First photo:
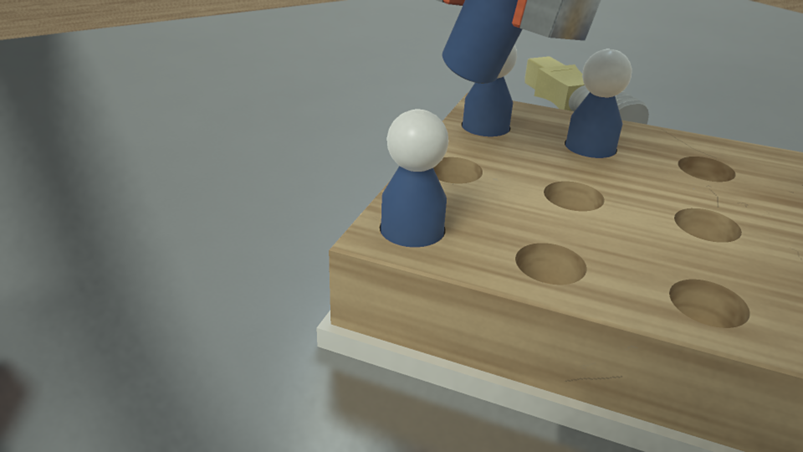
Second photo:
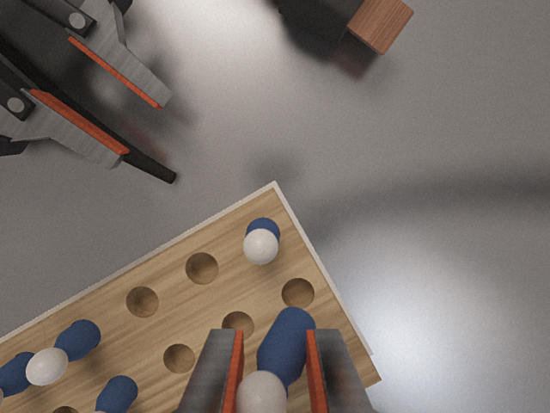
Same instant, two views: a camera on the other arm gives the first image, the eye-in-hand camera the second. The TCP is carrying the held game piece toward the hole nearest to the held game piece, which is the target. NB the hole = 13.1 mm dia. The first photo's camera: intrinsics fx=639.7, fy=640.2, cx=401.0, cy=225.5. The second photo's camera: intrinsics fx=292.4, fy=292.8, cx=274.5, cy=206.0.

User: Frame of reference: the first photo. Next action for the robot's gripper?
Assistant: Tilt the held game piece's back end 18.2° left and 10.1° to the far side, pivoting on its leading end. Move the held game piece 1.0 mm left and 2.5 mm to the far side. Then push it straight in.
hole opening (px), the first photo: (454, 169)
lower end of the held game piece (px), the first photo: (469, 66)
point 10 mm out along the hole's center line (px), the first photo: (458, 130)
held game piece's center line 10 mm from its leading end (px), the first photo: (489, 23)
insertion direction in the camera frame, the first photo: [-0.04, 0.84, 0.54]
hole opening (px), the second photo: (297, 293)
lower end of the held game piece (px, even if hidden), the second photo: (296, 324)
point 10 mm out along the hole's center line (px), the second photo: (300, 305)
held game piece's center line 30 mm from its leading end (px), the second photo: (258, 406)
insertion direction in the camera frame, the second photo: [0.00, -0.11, 0.99]
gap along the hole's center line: 25.5 mm
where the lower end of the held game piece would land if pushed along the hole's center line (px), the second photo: (291, 291)
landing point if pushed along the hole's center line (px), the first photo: (458, 175)
